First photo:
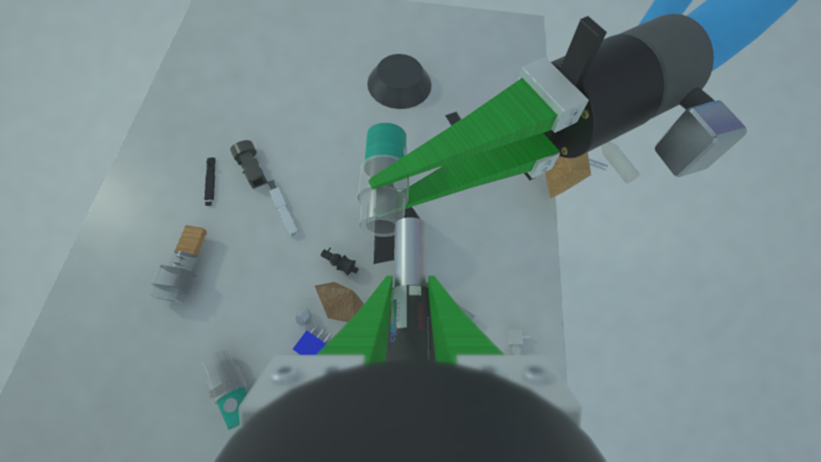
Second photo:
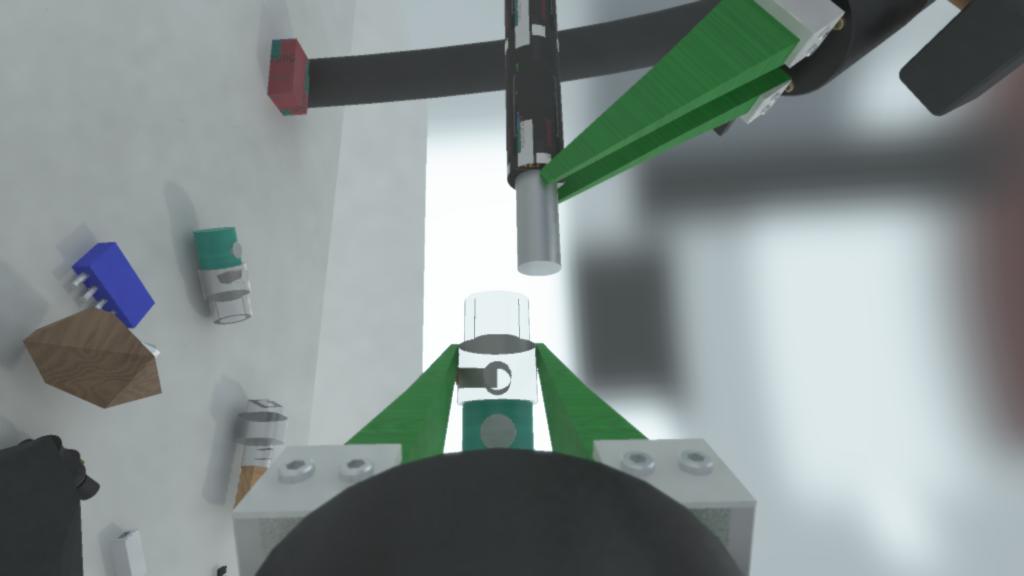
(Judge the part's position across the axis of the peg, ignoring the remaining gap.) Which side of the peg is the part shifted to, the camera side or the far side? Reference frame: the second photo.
The far side, 15 mm.
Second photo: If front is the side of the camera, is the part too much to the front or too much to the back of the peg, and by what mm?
Too much to the back, 15 mm.
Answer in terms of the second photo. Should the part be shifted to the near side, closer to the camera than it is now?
Yes
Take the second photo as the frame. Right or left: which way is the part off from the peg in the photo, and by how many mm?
Left, 15 mm
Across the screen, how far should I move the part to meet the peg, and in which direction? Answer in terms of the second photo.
15 mm to the right
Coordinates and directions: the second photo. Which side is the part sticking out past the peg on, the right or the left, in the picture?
left
